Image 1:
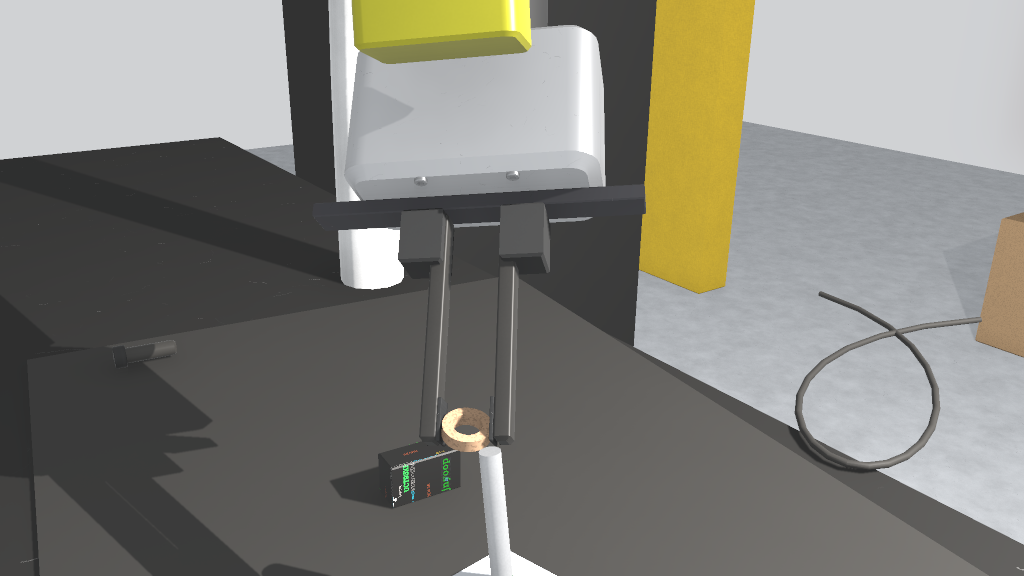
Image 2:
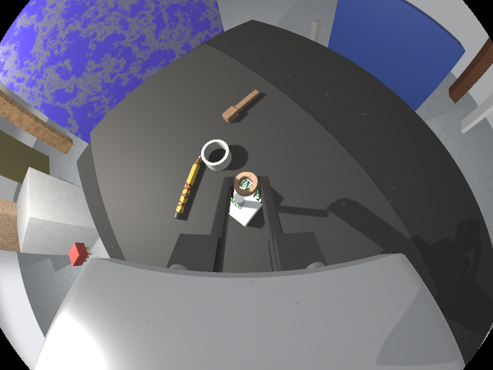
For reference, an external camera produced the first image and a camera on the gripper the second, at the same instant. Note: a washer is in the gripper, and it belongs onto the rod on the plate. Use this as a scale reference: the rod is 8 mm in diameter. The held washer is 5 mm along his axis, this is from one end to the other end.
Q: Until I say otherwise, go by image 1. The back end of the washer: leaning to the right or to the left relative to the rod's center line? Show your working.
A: Leading end at (466, 435)
10 mm back along its center line: (468, 413)
If it were straight, that would be at (463, 408)
The difference has a component of 4.0 px to the right
At about 2.94 px/mm, that's 4.0 / 2.94 = 1.4 mm
Its back end leans asin(1.4 / 10) = 8° that way, so its leading end points to the left
=> right
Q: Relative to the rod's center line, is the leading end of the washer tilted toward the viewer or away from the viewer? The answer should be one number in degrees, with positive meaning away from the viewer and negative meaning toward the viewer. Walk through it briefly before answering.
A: Leading end at (466, 435)
10 mm back along its center line: (468, 413)
If it were straight, that would be at (463, 408)
The difference has a component of 3.7 px toward the viewer
At about 1.14 px/mm, that's 3.7 / 1.14 = 3.2 mm
Its back end leans asin(3.2 / 10) = 19° that way, so its leading end points away from the viewer
=> 19
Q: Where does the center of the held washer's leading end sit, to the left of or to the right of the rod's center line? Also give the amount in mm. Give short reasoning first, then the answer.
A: Leading end at (466, 435), rod at (489, 451)
Gap along the axis ≈ 9.9 mm
Pushed straight on, it lands at (469, 461)
Its miss has a component of 21.3 px to the left
Scale that way ≈ 2.85 px/mm
Offset = 21.3 / 2.85 = 7.5 mm
=> left, 7.5 mm
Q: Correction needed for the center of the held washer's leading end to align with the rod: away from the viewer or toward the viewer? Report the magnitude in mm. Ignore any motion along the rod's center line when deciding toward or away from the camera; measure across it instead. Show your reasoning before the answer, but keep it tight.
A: Leading end at (466, 435), rod at (489, 451)
Gap along the axis ≈ 9.9 mm
Pushed straight on, it lands at (469, 461)
Its miss has a component of 7.4 px toward the viewer
Scale that way ≈ 1.25 px/mm
Offset = 7.4 / 1.25 = 5.9 mm
=> away, 5.9 mm
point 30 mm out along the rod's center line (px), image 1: (482, 372)
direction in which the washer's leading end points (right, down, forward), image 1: [-0.08, 0.84, 0.54]
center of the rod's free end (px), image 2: (239, 197)
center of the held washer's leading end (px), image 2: (246, 185)
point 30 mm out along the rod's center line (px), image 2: (237, 192)
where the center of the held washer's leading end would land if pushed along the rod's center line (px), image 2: (246, 187)
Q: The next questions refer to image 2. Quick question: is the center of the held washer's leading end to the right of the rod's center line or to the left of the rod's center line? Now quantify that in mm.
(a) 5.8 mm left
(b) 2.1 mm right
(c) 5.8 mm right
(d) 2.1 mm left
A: c
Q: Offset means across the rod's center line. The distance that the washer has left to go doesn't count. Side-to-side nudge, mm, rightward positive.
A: -5.8 mm
